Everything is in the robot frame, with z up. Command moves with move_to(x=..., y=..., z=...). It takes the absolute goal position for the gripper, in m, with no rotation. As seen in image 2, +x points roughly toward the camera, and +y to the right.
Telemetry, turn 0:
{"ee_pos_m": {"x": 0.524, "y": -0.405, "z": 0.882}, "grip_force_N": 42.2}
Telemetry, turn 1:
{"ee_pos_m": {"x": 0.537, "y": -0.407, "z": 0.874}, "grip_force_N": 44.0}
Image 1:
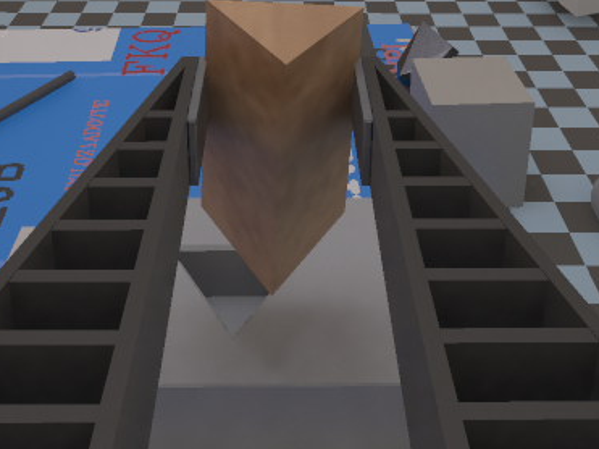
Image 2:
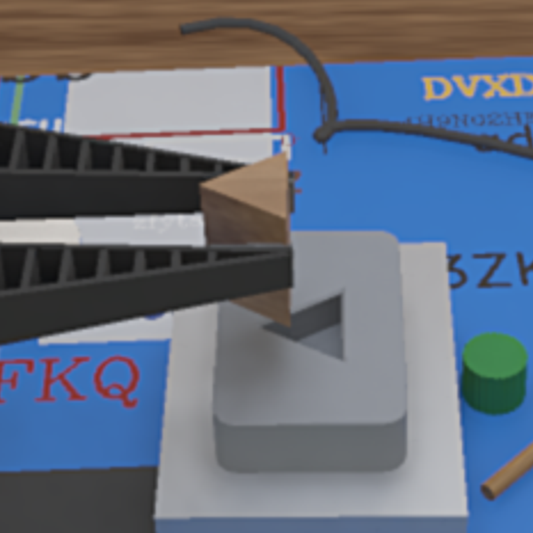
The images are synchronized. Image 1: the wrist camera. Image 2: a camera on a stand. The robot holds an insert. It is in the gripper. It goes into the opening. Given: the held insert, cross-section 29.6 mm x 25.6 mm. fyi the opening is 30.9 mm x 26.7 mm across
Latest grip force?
44.0 N
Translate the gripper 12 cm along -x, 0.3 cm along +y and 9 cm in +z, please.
move_to(x=0.417, y=-0.404, z=0.964)
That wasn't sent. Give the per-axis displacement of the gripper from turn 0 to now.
{"x": 0.013, "y": -0.002, "z": -0.008}
